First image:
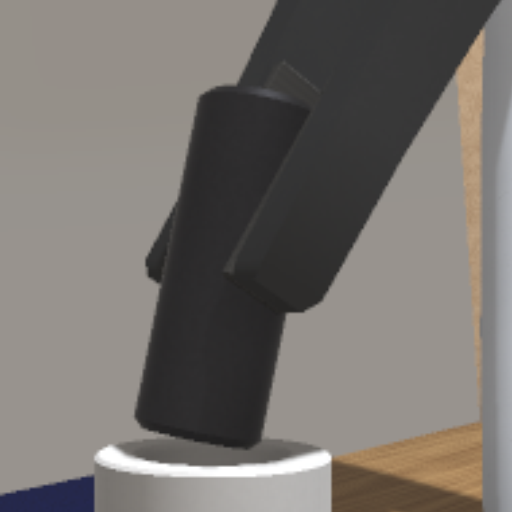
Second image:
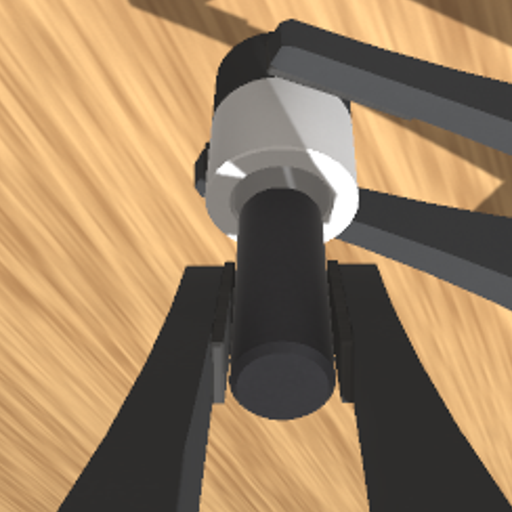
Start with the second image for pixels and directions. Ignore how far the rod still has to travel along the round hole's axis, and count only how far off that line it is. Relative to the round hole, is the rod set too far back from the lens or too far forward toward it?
Too far back from the lens, 1.9 mm.
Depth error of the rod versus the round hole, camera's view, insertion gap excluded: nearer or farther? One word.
farther
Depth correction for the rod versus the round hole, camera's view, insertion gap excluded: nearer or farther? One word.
nearer
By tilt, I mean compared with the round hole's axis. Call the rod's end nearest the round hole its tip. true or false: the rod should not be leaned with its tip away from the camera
true
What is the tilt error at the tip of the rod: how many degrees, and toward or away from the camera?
12.4° away from the camera
